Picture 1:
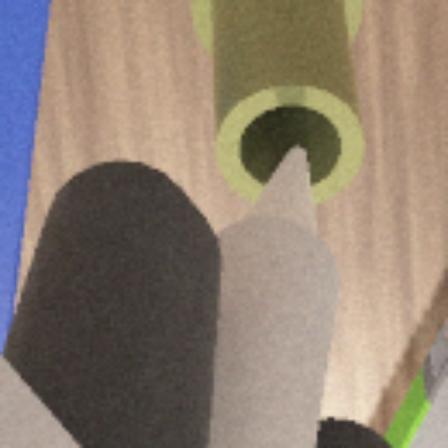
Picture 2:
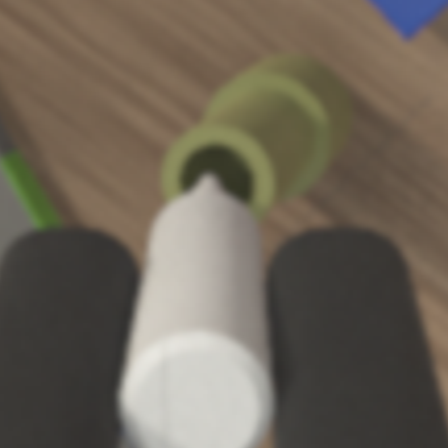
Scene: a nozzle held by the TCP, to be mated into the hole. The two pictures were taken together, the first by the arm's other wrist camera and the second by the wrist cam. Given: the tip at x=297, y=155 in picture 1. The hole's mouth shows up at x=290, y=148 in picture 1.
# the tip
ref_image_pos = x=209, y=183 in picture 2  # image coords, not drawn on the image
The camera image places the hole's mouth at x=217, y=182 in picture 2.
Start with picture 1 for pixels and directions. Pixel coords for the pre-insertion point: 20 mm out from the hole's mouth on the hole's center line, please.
x=302, y=282
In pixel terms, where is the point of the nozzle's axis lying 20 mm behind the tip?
x=275, y=249
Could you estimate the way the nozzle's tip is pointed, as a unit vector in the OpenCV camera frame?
[0.10, -0.33, 0.94]
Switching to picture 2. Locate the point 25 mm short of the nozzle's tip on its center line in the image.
x=206, y=243
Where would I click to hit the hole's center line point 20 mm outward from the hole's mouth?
x=169, y=225
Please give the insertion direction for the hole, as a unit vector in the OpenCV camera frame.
[0.24, -0.13, 0.96]
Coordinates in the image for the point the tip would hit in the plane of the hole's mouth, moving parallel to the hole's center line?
x=210, y=182
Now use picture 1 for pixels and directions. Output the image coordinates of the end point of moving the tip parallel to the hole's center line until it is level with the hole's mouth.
x=297, y=153
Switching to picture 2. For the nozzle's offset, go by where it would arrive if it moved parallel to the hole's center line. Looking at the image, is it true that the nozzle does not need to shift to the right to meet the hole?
No
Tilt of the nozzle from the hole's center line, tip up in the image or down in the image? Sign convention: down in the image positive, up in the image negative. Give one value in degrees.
0
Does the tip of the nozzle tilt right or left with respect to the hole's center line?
left
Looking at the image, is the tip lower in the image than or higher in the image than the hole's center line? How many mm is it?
lower, 0.1 mm
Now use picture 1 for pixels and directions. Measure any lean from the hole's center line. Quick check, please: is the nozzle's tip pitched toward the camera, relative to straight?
No
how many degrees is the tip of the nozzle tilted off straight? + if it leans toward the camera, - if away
-12°
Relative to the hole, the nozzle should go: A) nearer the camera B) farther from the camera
A
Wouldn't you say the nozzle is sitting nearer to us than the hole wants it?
No
